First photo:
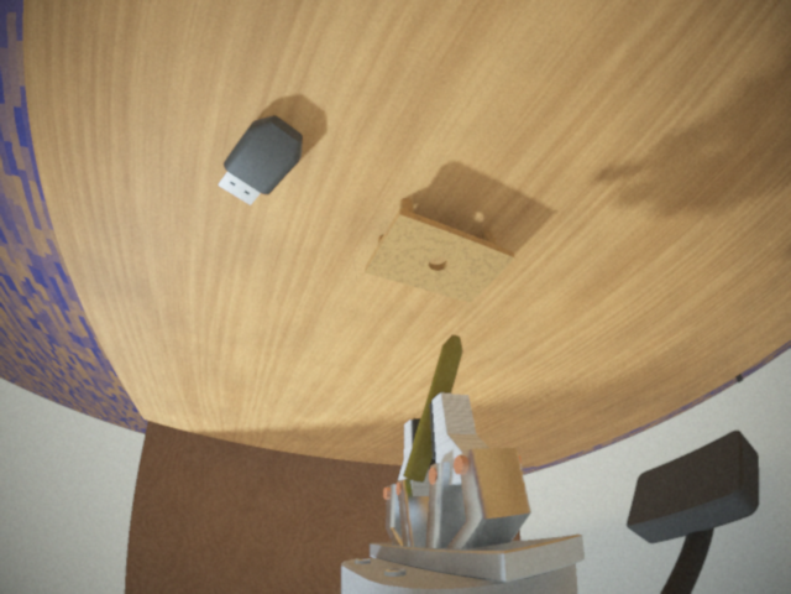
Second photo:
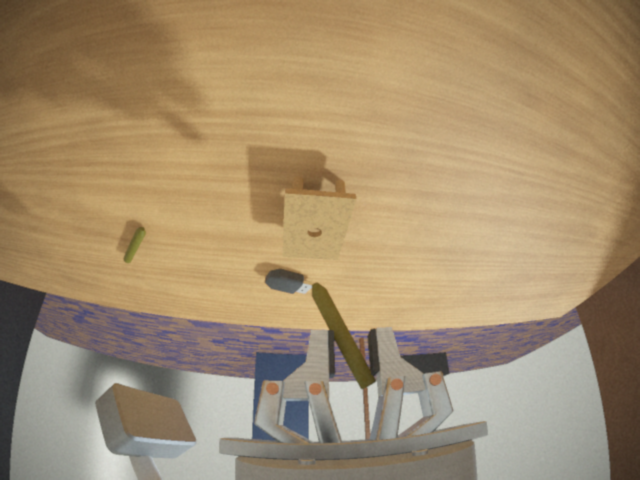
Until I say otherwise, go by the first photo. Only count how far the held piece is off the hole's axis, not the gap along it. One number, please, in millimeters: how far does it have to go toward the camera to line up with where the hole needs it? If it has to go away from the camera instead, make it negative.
+1.6 mm
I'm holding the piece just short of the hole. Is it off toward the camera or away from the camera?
It's off away from the camera.
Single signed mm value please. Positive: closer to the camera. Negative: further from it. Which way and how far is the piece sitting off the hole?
-1.6
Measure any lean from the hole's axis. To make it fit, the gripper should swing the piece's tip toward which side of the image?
Left
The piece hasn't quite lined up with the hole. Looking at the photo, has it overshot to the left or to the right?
It has overshot to the right.
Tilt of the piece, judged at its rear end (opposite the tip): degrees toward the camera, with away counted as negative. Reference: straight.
-18°
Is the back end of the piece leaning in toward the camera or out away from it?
away
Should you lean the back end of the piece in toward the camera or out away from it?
toward
